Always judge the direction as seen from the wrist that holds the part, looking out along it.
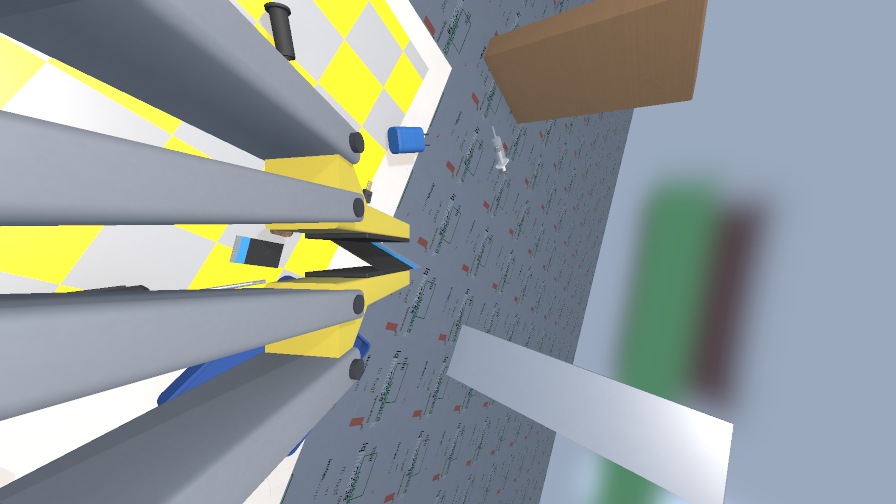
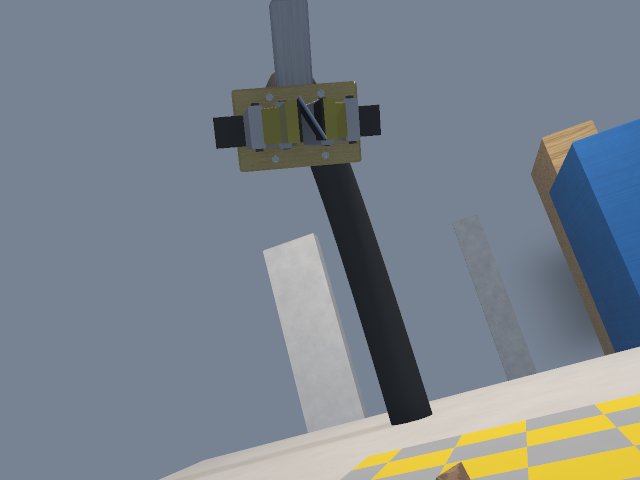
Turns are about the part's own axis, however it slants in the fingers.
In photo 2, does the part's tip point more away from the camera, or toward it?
toward
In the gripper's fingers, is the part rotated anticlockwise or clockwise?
clockwise
